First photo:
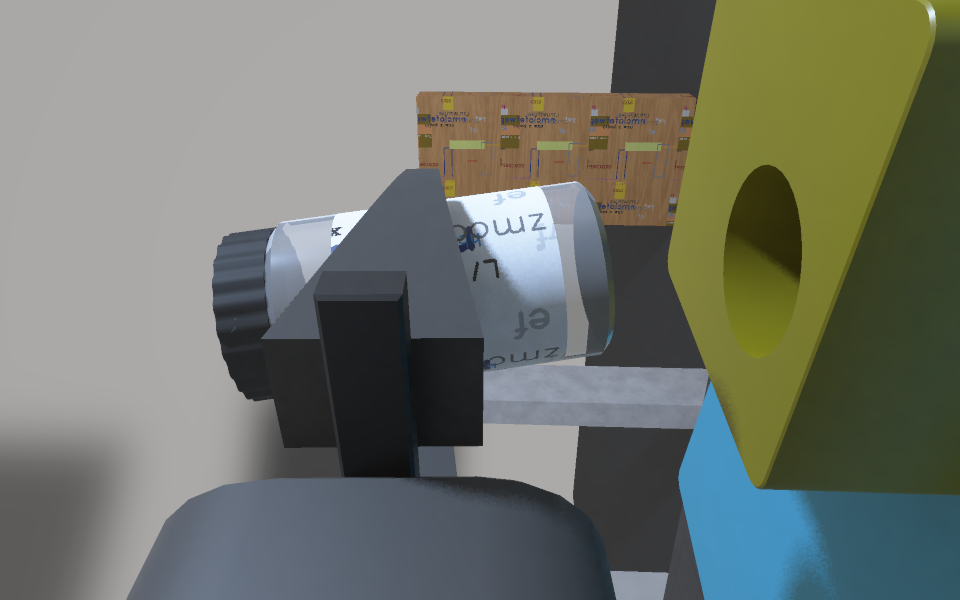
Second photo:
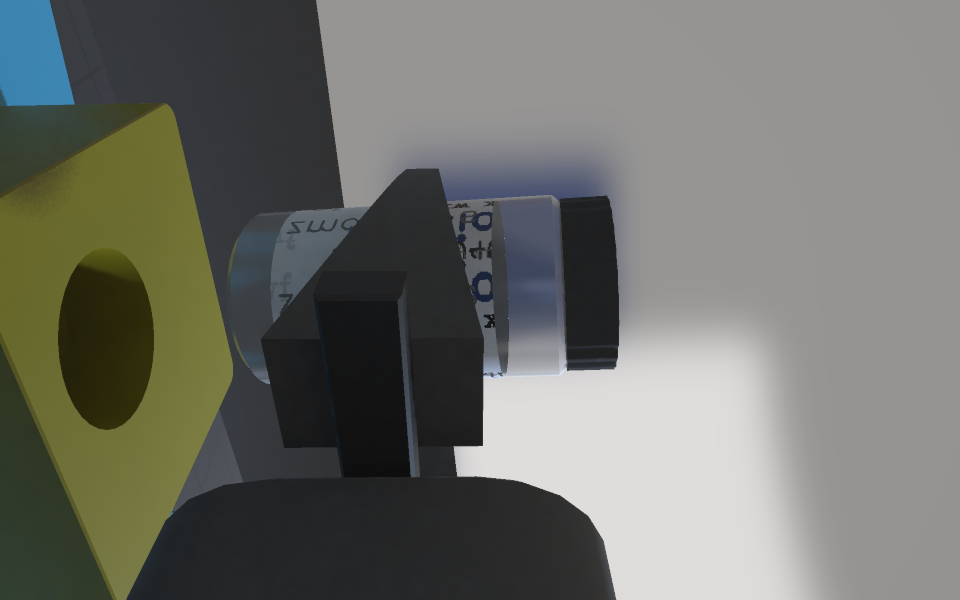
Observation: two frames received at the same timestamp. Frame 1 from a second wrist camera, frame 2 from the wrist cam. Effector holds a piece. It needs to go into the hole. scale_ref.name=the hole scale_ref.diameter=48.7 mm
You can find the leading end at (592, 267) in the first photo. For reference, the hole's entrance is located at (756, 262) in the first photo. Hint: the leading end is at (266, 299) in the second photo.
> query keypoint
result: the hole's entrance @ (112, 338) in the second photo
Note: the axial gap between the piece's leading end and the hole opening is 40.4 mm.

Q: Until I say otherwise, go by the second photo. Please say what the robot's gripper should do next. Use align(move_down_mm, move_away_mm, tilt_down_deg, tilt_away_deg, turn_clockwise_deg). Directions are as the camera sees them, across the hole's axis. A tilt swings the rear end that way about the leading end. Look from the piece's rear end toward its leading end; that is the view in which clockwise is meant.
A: align(9.0, -2.5, 0, 10, 0)
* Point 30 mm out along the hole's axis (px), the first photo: (638, 259)
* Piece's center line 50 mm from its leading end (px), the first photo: (409, 293)
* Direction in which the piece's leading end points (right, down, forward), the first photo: [0.99, -0.14, 0.04]
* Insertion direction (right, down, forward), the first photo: [1.00, 0.02, -0.04]
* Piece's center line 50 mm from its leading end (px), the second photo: (444, 290)
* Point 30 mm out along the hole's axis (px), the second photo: (226, 333)
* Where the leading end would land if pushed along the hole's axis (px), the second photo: (116, 304)
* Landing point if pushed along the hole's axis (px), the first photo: (742, 270)
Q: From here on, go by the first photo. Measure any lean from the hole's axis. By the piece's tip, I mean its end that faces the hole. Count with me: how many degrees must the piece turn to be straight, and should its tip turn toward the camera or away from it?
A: 5 degrees, toward the camera.
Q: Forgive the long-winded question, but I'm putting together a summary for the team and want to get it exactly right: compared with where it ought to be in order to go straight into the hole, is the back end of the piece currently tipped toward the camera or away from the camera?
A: Toward
